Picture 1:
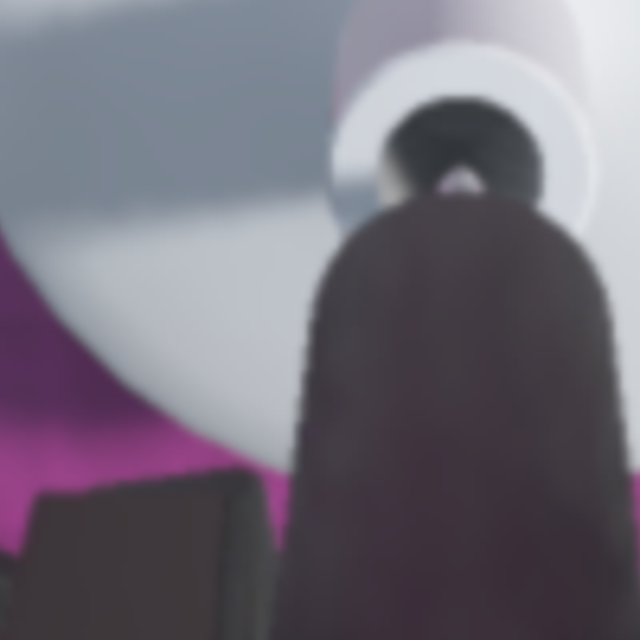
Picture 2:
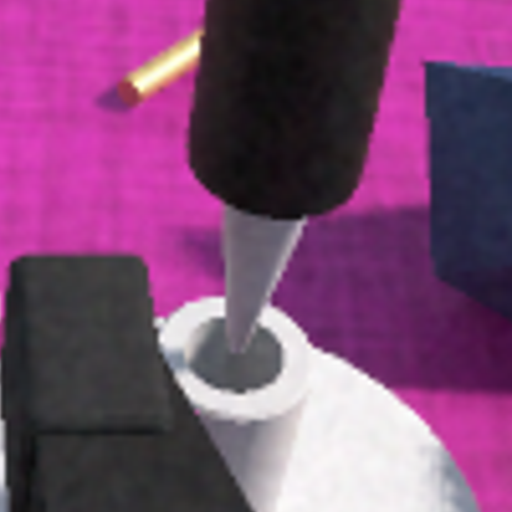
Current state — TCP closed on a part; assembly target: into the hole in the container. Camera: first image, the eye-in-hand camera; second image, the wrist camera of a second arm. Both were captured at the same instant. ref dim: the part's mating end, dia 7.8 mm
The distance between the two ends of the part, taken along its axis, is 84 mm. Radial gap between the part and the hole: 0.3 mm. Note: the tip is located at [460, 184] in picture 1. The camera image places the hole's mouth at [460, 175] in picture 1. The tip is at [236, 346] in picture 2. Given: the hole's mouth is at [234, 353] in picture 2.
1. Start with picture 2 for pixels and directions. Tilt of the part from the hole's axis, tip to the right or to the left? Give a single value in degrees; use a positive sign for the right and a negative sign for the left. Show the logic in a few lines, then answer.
Tip at [236, 346]
30 mm back along its center line: [293, 56]
If it were straight, that would be at [293, 56]
The difference has a component of 0.0 px to the right
At about 14.45 px/mm, that's 0.0 / 14.45 = 0.0 mm
Its tail end leans asin(0.0 / 30) = 0° that way
Answer: 0

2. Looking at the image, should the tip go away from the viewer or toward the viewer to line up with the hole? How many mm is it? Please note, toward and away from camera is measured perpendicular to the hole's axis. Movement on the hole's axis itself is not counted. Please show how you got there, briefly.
Picture 2: tip at [236, 346], hole at [234, 353]
Picture 1: tip at [460, 184], hole at [460, 175]
Let g be the gap along the axis, d the offset away from picture 2's camera, and s the offset to the right in picture 2
s ≈ 0.0 mm
In picture 2 it looks 0.6 mm out along the axis: 0.67 g + 0.74 d = 0.6
In picture 1 it looks 0.4 mm out along the axis: 0.31 g - 0.94 d + 0.15 s = 0.4
Solving: g = 1.0 mm, d = -0.1 mm
Answer: Away, 0.1 mm

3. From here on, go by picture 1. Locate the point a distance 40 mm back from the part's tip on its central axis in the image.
[460, 513]

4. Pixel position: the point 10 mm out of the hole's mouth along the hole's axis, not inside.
[460, 242]

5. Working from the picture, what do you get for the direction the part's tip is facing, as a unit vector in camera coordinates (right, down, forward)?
[0.00, -0.14, 0.99]

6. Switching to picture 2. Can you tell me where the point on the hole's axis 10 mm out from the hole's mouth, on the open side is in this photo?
[252, 268]

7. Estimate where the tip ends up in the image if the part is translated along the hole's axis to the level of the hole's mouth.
[234, 355]

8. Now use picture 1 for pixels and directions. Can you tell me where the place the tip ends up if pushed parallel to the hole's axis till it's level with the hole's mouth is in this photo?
[460, 178]

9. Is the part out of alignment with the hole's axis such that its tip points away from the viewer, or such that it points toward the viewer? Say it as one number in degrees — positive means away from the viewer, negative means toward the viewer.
0
